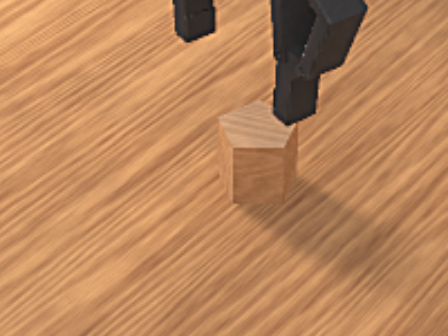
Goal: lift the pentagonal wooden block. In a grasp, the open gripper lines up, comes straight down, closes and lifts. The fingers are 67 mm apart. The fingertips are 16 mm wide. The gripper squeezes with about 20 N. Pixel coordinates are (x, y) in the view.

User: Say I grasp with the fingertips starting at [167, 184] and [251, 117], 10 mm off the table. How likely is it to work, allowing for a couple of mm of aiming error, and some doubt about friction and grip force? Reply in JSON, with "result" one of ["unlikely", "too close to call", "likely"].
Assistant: {"result": "unlikely"}
